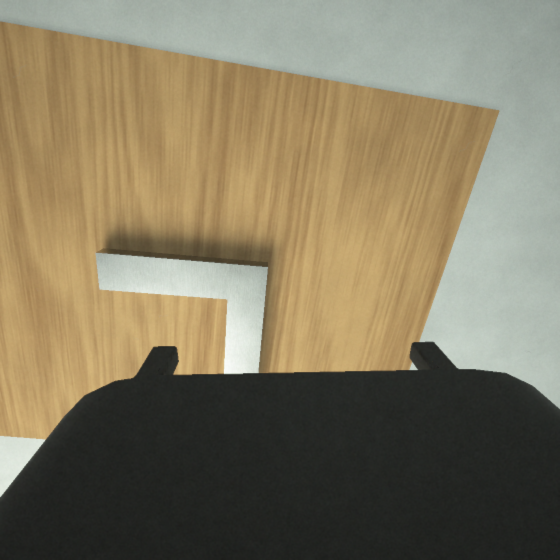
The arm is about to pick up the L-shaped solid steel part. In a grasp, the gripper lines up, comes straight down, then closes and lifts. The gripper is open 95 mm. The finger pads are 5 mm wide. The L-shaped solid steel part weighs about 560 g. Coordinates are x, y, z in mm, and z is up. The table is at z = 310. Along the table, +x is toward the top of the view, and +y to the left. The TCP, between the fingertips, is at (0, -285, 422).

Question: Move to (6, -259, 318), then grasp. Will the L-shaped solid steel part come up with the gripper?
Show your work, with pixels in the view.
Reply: Open fingertips: (178, 261) and (313, 260)
Their height above the table: 8 mm
Way in: a finger hits the L-shaped solid steel part at (164, 267).
Answer: No.

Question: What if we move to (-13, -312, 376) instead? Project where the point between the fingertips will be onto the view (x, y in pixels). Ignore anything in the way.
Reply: (336, 322)

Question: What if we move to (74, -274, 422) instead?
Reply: (263, 158)

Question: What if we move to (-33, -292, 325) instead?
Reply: (292, 314)

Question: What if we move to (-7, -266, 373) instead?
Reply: (254, 311)

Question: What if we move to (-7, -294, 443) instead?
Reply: (322, 399)

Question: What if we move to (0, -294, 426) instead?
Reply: (317, 357)

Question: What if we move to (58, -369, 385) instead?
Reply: (472, 194)
